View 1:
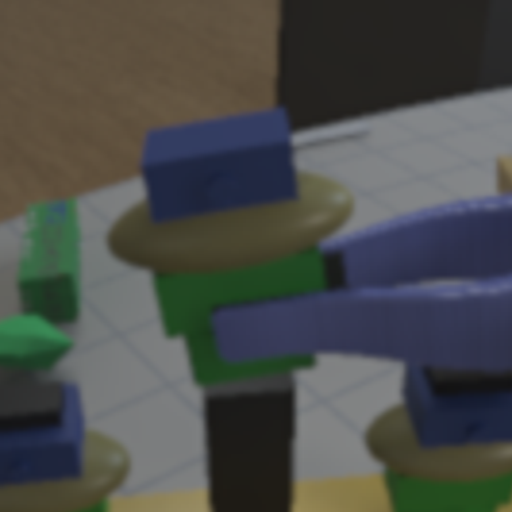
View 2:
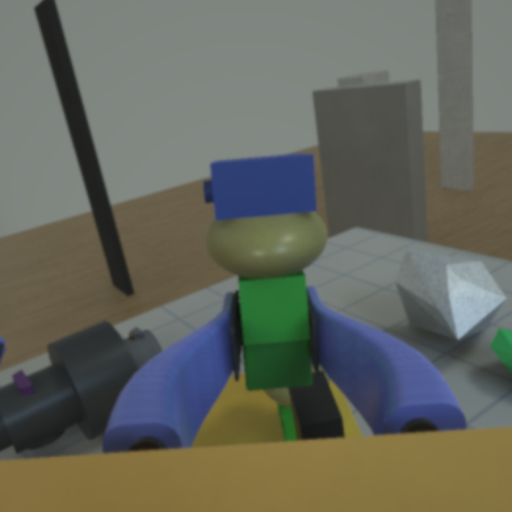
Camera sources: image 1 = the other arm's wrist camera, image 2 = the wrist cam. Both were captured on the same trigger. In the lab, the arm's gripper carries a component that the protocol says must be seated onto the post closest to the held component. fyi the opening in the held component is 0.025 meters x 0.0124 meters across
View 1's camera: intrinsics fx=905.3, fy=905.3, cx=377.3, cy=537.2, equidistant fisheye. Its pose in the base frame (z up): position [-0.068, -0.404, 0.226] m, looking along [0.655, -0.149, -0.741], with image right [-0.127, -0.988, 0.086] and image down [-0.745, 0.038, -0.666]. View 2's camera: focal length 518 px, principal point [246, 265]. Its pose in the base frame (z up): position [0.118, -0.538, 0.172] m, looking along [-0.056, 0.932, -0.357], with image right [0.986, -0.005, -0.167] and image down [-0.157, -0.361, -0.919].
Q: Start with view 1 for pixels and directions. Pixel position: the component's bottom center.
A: [254, 358]

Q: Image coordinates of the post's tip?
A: [247, 378]

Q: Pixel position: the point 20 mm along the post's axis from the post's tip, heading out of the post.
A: [247, 316]

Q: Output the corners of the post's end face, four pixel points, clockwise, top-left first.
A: [200, 368], [290, 361], [297, 389], [203, 396]

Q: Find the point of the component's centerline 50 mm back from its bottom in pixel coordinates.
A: [221, 172]

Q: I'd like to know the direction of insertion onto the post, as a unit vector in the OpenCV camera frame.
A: [-0.09, 0.67, 0.74]

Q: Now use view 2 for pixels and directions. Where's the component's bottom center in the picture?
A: [275, 365]

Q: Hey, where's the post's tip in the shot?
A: [312, 396]

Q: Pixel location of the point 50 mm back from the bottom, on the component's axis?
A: [261, 192]

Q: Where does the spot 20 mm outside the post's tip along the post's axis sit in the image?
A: [303, 338]

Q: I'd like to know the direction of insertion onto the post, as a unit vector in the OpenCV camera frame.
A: [0.17, 0.92, 0.36]

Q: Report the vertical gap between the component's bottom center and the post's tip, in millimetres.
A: 13.4 mm

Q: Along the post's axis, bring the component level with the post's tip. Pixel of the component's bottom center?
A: [282, 403]

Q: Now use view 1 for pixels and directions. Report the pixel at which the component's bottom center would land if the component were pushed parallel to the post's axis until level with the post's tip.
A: [254, 400]

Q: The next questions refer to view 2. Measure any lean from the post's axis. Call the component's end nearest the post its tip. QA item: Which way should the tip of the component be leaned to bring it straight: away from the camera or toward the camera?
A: The tip should be leaned 8° away from the camera.

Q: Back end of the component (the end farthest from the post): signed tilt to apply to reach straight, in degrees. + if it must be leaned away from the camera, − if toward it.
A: -8°

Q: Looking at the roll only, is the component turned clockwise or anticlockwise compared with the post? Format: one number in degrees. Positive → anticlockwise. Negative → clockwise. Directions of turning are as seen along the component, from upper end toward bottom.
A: -2

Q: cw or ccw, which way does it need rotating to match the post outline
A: ccw

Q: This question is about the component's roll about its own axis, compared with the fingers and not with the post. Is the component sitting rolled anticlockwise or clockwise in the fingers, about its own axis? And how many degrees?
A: anticlockwise, 2°

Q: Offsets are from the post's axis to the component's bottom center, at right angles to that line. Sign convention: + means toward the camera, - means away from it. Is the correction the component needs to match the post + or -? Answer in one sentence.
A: The correction is -.
